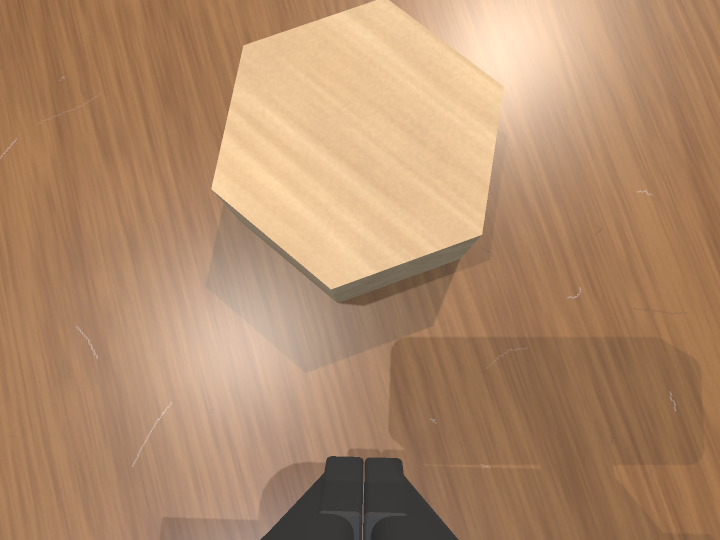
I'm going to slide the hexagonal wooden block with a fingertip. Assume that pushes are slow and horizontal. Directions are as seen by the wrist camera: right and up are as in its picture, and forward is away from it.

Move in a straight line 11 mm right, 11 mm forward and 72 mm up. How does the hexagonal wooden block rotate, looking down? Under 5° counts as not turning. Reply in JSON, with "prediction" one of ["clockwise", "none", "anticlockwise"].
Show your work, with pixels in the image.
The push goes from [363, 497] to [413, 161].
In the image, it goes mostly up.
The center of mass is at [359, 160].
The push's line passes right of the center of mass.
Pushing up, right of the center of mass, turns it counterclockwise.
Answer: {"prediction": "anticlockwise"}
